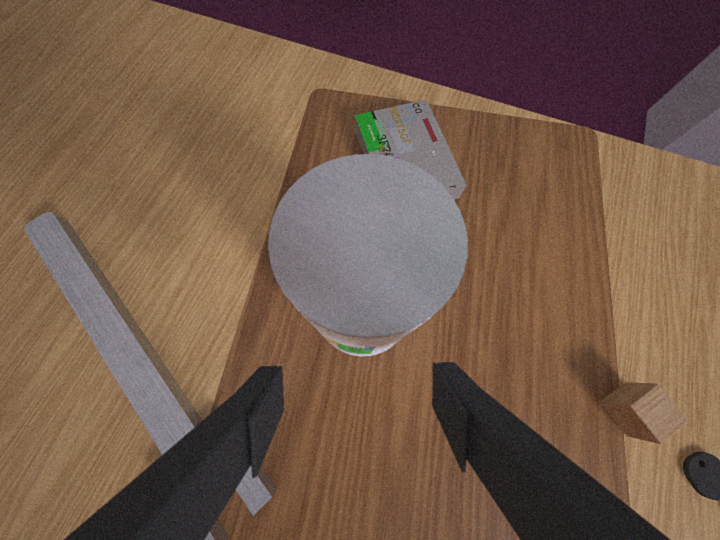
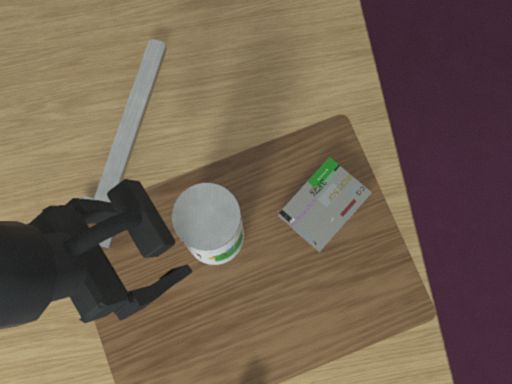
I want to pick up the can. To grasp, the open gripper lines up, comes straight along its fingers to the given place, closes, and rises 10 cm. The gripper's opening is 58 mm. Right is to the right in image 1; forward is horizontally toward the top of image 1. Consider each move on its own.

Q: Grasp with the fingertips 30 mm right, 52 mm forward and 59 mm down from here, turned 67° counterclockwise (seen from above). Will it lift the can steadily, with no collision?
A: No

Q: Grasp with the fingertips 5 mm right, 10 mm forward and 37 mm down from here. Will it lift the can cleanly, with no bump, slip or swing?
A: No

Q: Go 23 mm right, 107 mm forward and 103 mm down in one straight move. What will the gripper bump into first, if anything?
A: The can
